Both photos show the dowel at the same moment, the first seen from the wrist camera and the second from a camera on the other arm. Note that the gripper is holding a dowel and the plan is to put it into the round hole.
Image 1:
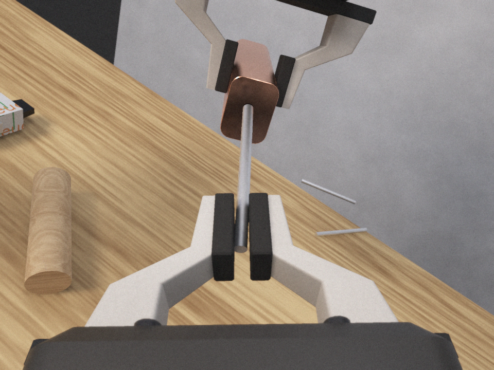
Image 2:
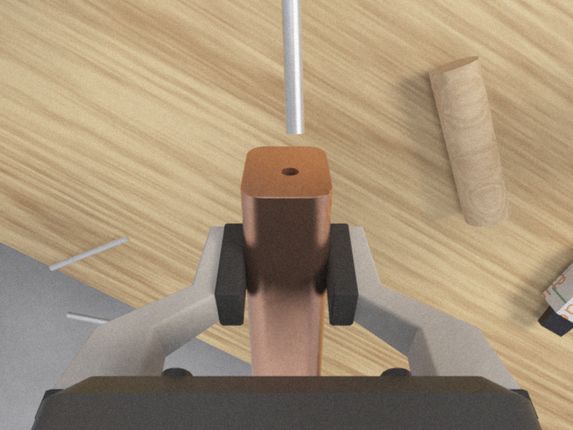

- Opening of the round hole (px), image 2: (289, 171)
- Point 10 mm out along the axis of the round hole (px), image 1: (248, 116)

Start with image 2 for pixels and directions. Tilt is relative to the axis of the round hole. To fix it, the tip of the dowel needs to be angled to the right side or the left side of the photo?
It needs to be angled to the left side.

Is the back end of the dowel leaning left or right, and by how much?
Left, 2°
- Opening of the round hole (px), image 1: (248, 107)
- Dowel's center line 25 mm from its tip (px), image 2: (291, 10)

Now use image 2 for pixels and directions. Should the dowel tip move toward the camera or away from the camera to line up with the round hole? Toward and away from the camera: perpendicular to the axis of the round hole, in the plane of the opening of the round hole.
Away

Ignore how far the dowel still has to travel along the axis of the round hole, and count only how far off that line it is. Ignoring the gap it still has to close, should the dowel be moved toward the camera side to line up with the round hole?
No
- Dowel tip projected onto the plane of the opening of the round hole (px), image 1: (247, 99)
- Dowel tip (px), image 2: (295, 133)

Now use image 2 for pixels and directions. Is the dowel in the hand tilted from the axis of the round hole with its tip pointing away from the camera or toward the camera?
Toward

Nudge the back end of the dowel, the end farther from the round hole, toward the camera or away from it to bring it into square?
Toward the camera
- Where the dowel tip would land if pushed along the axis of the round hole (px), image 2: (294, 178)
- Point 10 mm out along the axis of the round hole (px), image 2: (290, 132)
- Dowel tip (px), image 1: (248, 108)
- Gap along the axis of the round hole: 11.1 mm
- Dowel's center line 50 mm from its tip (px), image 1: (242, 209)
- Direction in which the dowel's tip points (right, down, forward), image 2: [0.04, 0.97, 0.24]

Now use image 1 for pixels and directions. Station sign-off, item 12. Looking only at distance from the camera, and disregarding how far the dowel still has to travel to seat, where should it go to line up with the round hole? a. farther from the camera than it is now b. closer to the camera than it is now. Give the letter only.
a

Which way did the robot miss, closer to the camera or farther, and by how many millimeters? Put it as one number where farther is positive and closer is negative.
-3.9 mm
